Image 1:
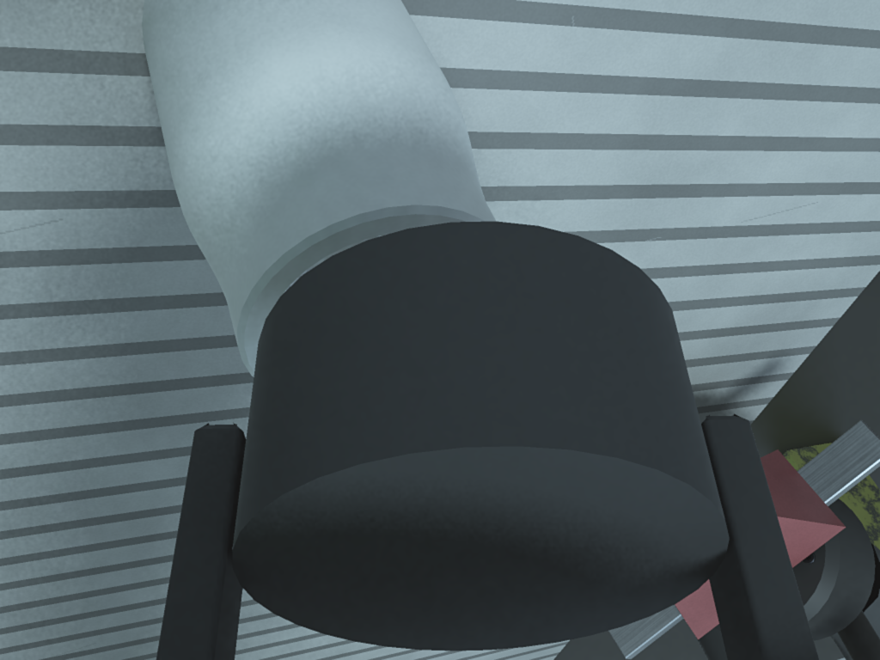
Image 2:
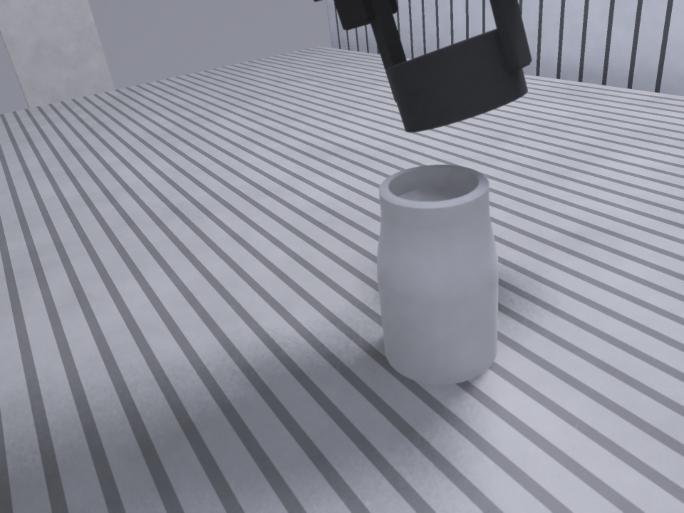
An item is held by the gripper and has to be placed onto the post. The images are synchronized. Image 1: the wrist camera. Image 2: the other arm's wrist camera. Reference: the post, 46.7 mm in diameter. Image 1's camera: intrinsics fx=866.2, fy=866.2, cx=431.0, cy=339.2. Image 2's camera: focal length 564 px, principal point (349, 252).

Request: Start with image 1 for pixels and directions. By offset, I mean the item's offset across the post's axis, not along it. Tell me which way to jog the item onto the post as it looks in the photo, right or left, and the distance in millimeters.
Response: Left, 8 millimeters

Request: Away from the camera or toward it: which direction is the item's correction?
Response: Away from the camera.

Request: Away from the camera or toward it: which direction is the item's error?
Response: Toward the camera.

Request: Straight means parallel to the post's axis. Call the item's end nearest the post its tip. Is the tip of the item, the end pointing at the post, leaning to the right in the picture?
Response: Yes
